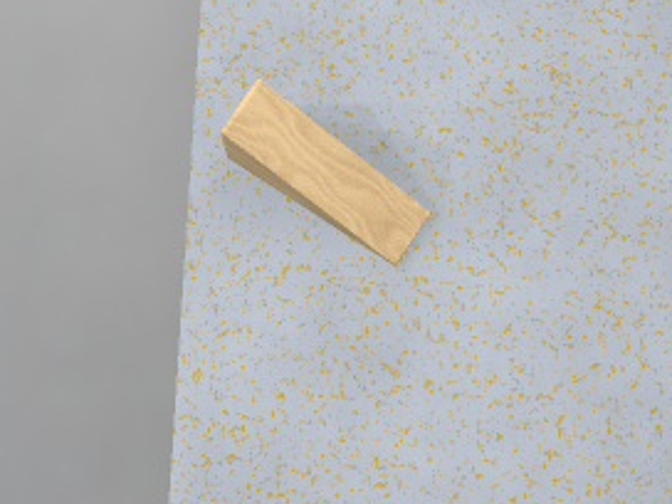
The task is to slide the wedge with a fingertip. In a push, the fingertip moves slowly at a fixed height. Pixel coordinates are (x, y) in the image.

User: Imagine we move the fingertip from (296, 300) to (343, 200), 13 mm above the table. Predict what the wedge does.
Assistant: It slides, and turns counterclockwise by about 20° (seen from above).
